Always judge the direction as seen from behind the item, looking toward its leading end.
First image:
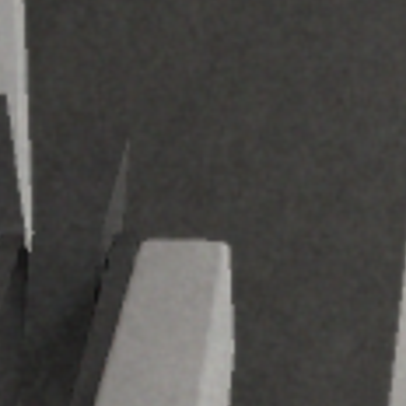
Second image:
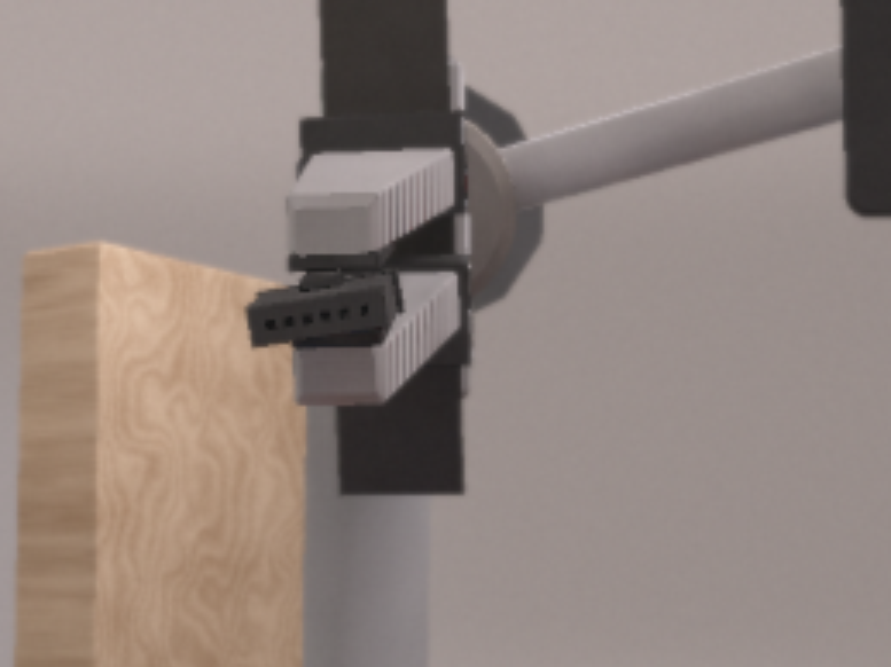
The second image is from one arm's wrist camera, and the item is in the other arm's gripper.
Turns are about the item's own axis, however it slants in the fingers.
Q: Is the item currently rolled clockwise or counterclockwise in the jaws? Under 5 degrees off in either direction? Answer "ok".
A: Clockwise

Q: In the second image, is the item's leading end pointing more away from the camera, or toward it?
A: Toward

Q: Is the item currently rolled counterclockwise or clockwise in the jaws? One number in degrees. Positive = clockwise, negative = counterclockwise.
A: 7.4
